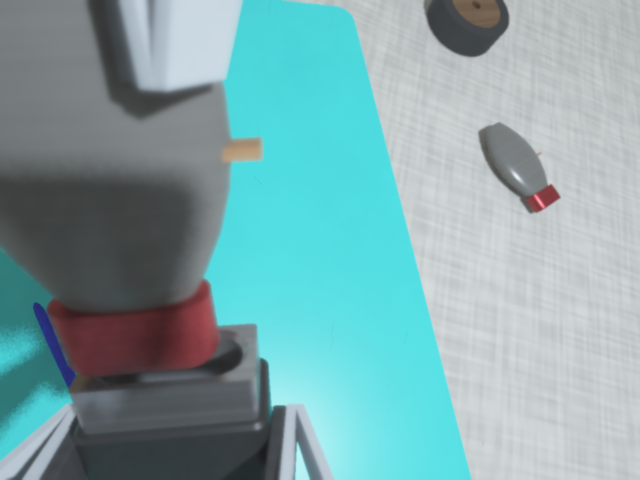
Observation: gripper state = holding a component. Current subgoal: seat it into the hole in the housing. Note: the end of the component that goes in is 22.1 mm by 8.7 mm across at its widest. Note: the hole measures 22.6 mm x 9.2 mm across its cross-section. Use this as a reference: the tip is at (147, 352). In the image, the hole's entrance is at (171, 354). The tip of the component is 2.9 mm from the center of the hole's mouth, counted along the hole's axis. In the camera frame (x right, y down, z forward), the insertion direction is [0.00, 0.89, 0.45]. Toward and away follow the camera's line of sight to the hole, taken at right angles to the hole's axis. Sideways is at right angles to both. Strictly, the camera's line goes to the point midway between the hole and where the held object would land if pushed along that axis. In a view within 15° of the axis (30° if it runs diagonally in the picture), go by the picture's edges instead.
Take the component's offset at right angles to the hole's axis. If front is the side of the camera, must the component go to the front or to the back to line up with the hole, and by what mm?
To the back, 1.5 mm.
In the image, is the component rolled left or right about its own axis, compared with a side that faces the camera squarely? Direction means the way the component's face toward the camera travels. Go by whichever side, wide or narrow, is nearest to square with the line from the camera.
Left
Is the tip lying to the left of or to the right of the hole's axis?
Left
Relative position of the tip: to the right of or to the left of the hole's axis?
Left
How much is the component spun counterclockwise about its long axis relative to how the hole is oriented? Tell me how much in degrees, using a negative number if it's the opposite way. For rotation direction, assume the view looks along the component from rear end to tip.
-0.7
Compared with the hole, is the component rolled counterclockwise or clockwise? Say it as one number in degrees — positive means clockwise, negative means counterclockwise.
0.7
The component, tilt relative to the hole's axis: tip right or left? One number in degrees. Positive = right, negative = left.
1.8
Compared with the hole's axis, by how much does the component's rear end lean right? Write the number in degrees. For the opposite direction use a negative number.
-1.8
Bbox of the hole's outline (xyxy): [96, 333, 242, 378]
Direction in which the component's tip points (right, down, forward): [0.03, 0.88, 0.47]
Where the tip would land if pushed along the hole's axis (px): (150, 367)
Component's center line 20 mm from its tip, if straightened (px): (119, 234)
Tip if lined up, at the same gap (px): (168, 340)
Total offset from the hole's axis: 0.37 cm
